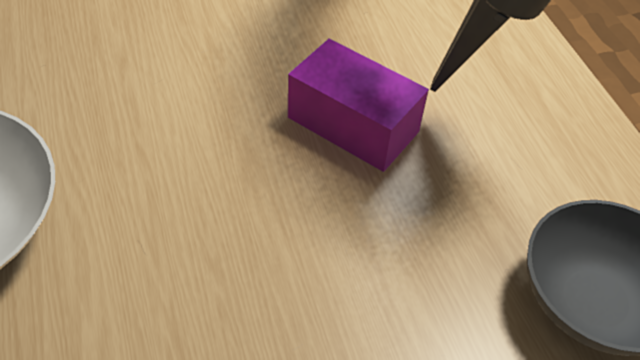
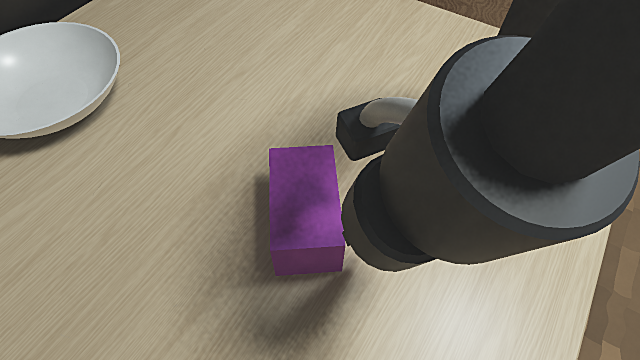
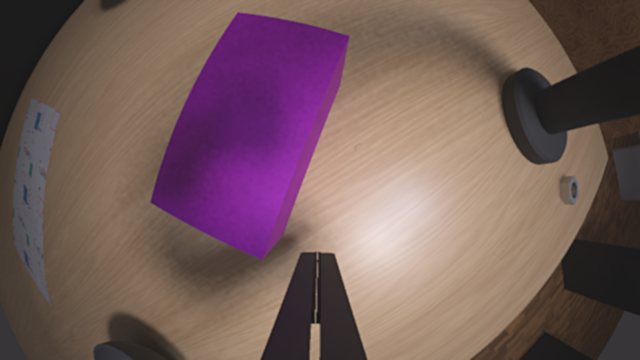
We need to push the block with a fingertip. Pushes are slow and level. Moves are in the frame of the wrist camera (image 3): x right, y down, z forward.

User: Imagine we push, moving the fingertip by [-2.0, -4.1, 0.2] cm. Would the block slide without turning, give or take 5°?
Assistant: No.

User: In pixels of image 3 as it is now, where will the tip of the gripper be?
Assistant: [274, 168]

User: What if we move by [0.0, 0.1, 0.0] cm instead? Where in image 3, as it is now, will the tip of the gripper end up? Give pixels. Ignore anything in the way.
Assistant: [317, 258]
